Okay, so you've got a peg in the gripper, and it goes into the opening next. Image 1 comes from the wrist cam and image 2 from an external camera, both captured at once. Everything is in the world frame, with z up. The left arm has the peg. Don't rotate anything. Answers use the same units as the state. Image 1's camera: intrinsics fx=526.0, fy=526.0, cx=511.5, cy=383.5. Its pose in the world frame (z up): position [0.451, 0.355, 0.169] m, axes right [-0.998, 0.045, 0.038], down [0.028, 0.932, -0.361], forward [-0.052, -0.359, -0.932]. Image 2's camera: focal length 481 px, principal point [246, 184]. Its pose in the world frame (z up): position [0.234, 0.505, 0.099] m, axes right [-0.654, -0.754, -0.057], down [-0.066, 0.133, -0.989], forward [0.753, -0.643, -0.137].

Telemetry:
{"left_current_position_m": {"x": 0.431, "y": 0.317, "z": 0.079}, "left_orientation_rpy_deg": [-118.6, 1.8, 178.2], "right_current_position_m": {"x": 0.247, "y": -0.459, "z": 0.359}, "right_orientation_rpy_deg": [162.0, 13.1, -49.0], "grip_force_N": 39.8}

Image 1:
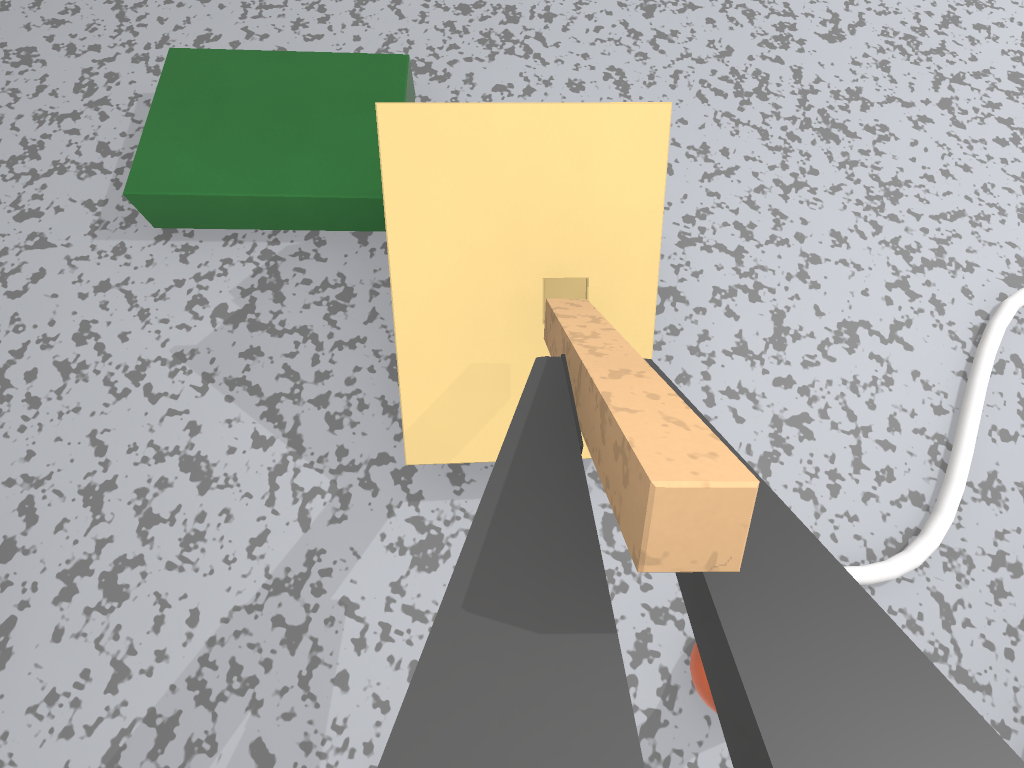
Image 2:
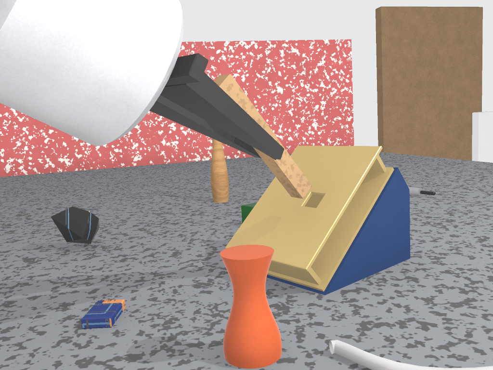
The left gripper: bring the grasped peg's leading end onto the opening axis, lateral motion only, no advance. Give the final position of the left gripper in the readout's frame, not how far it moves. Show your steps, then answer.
Now at {"x": 0.431, "y": 0.317, "z": 0.079}
Move by {"x": -0.002, "y": -0.002, "z": 0.002}
x: 0.431 - 0.002 = 0.429
y: 0.317 - 0.002 = 0.315
z: 0.079 + 0.002 = 0.081
So: {"x": 0.429, "y": 0.315, "z": 0.081}
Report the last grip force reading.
39.8 N
